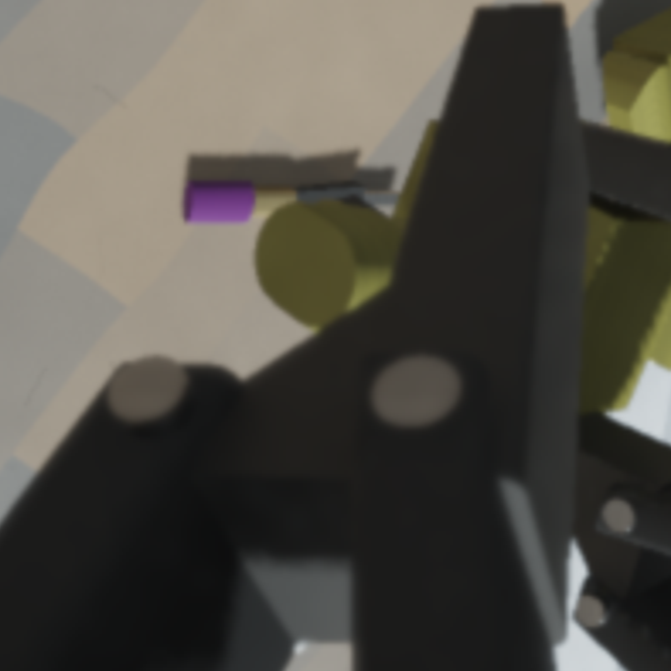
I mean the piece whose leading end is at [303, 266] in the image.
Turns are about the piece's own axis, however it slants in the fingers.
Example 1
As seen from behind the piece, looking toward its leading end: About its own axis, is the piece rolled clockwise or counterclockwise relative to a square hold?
counterclockwise
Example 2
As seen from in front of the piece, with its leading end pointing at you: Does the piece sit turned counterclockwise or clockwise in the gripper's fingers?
clockwise
